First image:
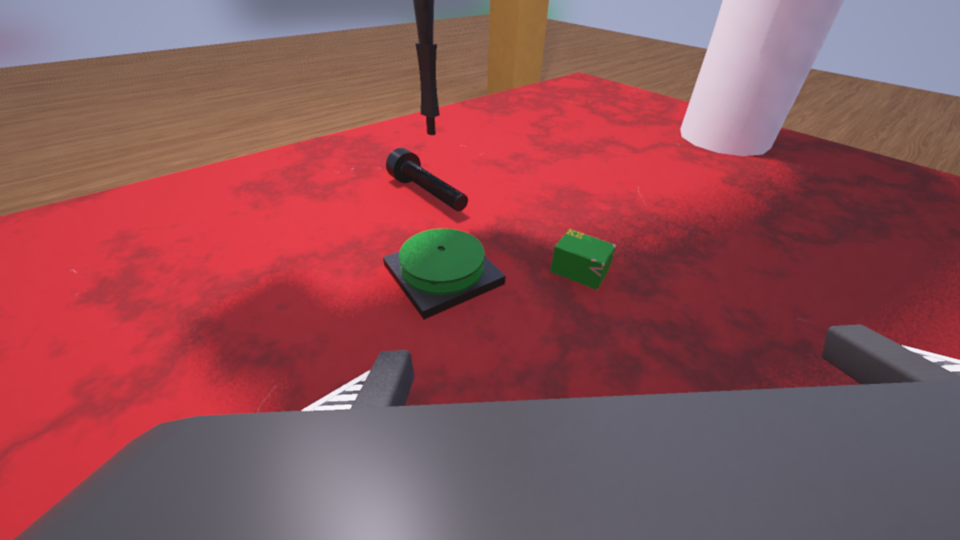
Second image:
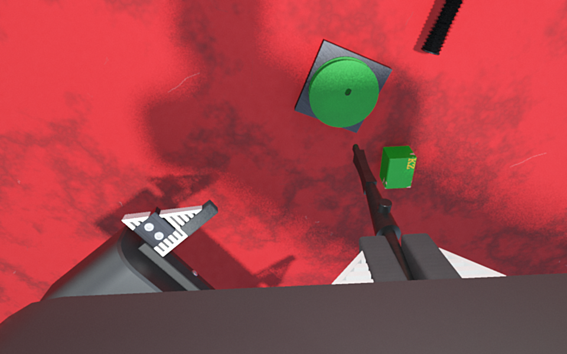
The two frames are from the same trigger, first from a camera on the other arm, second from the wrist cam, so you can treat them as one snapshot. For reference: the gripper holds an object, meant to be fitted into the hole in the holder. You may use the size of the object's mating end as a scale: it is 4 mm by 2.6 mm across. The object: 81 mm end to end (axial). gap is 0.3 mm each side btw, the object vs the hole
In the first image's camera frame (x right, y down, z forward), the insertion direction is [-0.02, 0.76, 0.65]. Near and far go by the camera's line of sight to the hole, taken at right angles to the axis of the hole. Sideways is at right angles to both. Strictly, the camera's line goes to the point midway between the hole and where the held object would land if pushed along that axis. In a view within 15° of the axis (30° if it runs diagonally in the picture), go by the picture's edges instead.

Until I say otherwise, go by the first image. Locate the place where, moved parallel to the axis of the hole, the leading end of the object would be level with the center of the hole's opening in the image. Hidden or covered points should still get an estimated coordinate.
(438, 257)
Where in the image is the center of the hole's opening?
(441, 248)
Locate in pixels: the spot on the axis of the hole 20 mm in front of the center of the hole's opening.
(439, 215)
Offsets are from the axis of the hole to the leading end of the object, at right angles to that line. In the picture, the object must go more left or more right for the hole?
More right
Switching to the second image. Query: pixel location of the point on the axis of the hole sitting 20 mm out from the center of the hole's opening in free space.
(353, 104)
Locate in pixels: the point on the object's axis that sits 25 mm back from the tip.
(366, 177)
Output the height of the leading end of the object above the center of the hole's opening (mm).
63.5 mm
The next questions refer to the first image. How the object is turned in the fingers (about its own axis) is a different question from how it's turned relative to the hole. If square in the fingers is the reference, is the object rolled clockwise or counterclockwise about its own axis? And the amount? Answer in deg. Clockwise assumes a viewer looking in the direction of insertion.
Can't tell exactly from this view: somewhere between 23 deg clockwise and 13 deg counterclockwise. I'd look again from closer, or from another side.
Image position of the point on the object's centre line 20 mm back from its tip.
(428, 80)
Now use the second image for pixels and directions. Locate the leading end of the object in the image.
(355, 147)
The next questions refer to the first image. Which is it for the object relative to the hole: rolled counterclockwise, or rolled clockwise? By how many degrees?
Hard to tell from this view: somewhere between 5 deg counterclockwise and 41 deg counterclockwise. I'd look again from closer, or from another side.
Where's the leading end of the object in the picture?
(431, 134)
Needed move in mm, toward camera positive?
-7.6 mm
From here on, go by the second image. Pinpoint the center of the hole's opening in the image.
(348, 92)
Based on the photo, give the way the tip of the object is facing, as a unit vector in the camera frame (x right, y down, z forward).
[-0.01, -0.58, 0.82]
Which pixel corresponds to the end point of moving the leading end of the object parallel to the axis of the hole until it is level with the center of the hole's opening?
(336, 98)
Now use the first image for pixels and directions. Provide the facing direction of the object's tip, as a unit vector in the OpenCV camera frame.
[-0.02, 0.76, 0.65]
